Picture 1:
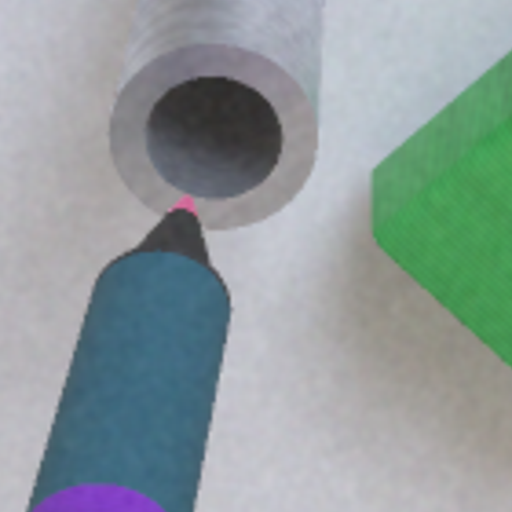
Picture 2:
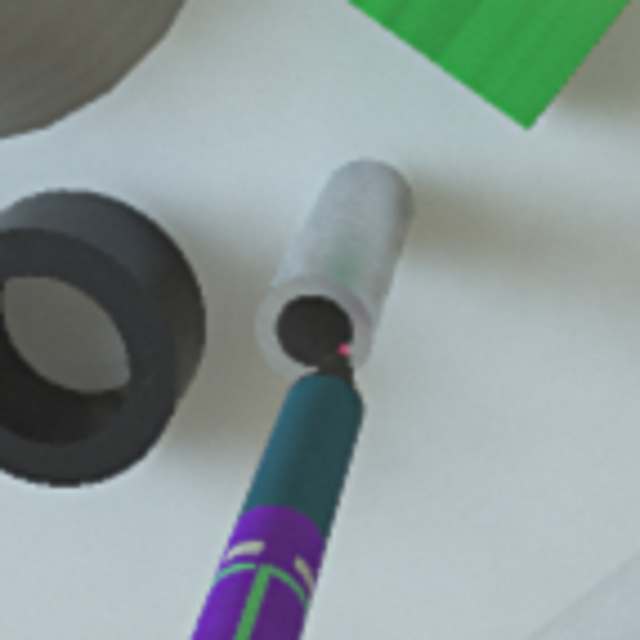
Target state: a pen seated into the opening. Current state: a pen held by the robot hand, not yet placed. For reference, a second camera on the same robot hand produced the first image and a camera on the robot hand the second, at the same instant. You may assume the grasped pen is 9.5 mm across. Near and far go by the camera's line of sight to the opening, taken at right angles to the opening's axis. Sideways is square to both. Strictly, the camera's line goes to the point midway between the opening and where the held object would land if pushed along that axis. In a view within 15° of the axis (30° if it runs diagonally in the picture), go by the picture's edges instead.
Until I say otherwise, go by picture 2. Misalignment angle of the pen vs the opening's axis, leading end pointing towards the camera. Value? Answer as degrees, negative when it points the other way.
2
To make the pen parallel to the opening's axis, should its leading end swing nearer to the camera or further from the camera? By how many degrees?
Further, 2°
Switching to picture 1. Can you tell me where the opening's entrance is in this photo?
[214, 138]
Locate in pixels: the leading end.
[186, 201]
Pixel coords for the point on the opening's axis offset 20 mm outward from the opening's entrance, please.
[196, 266]
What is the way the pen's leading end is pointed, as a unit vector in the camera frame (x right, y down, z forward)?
[-0.07, -0.40, 0.91]
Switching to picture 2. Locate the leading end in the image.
[345, 348]
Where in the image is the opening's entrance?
[314, 331]
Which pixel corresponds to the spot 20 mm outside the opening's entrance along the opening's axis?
[287, 396]
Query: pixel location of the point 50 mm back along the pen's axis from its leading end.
[270, 566]
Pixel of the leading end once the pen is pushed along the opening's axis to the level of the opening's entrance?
[347, 340]
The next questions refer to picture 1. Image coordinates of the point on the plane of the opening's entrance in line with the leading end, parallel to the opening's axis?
[189, 186]
